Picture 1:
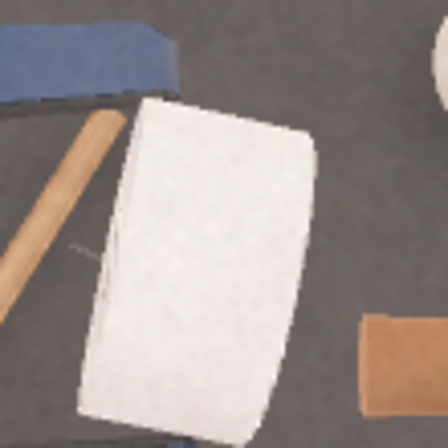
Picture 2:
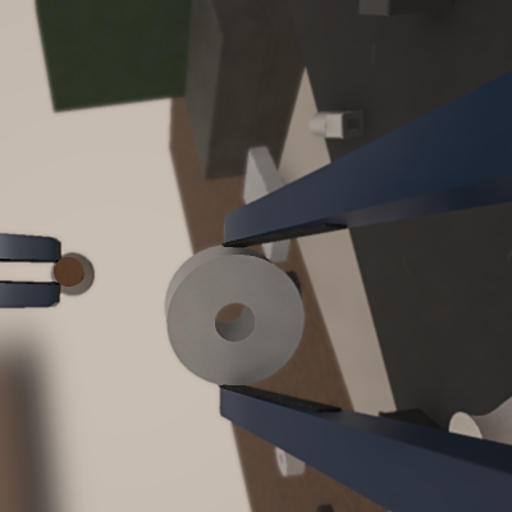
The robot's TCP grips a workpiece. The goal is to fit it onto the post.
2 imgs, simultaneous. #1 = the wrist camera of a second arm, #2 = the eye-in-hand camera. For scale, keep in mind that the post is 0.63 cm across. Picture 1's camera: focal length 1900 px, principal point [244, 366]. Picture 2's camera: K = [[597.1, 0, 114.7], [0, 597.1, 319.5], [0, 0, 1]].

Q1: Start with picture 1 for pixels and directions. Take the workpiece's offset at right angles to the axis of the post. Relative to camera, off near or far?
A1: Far
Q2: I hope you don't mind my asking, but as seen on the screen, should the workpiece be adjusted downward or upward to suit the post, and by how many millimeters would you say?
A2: Downward, 5 mm
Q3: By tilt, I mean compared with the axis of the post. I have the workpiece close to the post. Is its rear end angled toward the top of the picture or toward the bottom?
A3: Top
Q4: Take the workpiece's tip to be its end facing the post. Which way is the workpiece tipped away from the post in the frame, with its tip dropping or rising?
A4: dropping
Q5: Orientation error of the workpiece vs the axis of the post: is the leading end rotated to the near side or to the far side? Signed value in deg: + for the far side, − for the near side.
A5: 5
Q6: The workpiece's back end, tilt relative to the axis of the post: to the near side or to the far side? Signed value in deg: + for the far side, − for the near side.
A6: -5
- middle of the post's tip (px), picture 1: [363, 366]
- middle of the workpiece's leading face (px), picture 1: [275, 290]
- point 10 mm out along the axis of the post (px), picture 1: [204, 366]
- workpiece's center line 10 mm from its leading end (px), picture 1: [153, 264]
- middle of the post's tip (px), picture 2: [68, 271]
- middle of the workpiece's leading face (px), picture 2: [225, 305]
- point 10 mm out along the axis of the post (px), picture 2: [67, 271]
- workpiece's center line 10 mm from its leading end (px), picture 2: [232, 317]
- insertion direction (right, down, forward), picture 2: [-0.05, -0.06, 1.00]
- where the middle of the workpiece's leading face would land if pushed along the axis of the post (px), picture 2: [221, 304]
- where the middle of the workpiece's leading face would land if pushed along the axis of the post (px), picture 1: [323, 290]
